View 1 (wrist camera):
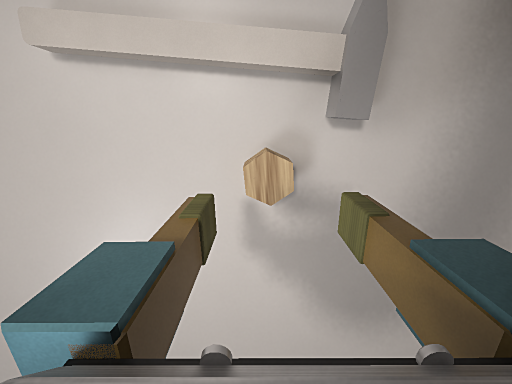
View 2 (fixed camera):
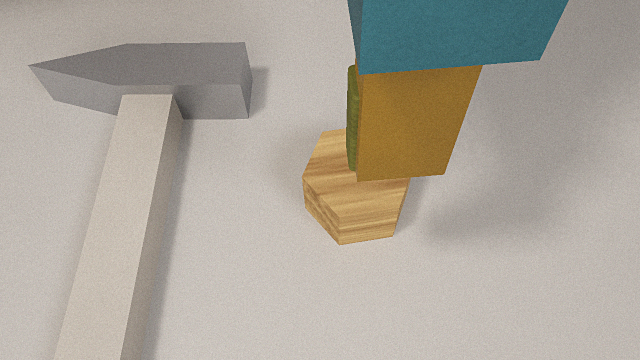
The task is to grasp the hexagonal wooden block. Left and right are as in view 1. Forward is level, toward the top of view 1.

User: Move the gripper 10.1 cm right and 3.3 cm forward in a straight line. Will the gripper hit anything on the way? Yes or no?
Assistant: No
